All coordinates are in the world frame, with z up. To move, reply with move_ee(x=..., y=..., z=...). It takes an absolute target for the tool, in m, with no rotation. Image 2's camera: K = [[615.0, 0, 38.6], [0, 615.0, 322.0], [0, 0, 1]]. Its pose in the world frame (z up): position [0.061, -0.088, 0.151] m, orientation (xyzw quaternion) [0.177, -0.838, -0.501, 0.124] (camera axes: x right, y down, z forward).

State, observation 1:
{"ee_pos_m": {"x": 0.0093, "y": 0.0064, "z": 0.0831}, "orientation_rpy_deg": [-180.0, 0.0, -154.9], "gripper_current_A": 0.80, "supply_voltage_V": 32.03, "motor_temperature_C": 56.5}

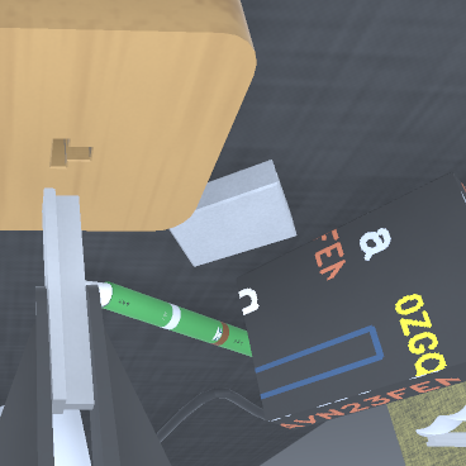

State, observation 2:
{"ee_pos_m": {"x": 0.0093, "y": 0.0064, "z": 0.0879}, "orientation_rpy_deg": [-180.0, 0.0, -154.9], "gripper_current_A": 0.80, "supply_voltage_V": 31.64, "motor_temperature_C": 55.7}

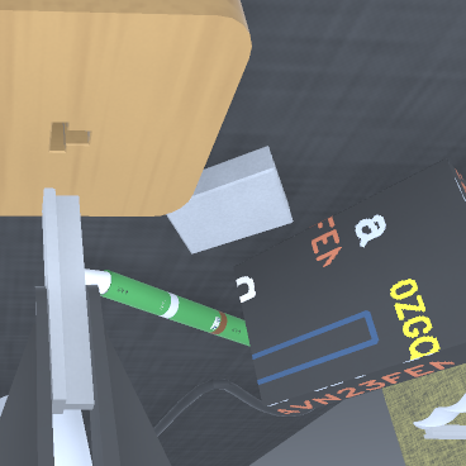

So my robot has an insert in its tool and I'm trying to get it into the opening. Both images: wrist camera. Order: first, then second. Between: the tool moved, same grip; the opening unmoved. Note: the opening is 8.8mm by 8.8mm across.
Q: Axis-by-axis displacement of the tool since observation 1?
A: {"x": 0.0000, "y": 0.0000, "z": 0.0048}

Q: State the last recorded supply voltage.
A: 31.64 V
